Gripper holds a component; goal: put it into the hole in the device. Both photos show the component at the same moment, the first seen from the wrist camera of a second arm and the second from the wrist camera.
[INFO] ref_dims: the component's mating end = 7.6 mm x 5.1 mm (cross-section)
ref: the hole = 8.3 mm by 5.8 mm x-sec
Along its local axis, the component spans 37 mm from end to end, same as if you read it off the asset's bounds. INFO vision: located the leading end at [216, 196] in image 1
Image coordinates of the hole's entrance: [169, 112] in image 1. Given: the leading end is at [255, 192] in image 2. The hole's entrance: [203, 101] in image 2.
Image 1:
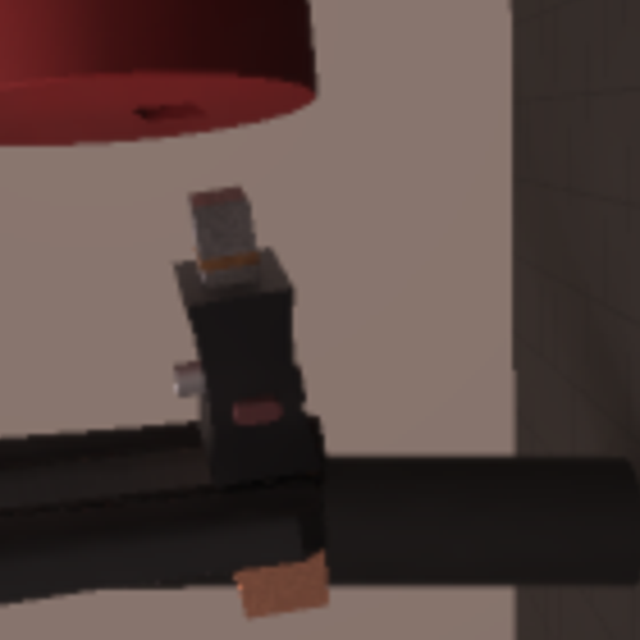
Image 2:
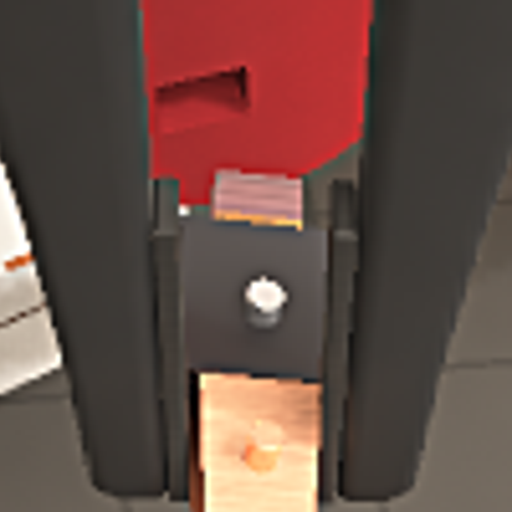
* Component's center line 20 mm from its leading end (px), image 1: [252, 413]
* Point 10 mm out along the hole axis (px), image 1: [178, 221]
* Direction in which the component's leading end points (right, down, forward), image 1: [-0.16, -0.98, -0.05]
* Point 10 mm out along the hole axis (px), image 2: [233, 181]
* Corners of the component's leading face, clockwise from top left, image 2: [216, 169], [302, 178], [292, 215], [209, 206]
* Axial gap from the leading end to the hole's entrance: 8.3 mm
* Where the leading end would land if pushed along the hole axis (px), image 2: [230, 127]
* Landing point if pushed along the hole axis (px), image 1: [209, 104]
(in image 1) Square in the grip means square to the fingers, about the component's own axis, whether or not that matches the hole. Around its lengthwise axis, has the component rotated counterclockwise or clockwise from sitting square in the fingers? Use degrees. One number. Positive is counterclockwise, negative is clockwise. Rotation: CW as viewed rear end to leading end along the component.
-8
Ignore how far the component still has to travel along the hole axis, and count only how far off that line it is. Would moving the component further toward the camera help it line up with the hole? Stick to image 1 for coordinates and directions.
No
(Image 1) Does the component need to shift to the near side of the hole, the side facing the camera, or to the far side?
far
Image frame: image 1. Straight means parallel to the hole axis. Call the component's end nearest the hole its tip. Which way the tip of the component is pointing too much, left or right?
It points too much to the left.
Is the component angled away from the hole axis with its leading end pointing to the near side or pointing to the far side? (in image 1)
Near side
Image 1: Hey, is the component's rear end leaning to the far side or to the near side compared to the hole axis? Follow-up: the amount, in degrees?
16° to the far side
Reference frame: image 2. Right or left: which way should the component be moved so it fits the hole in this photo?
left
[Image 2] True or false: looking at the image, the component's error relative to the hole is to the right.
True
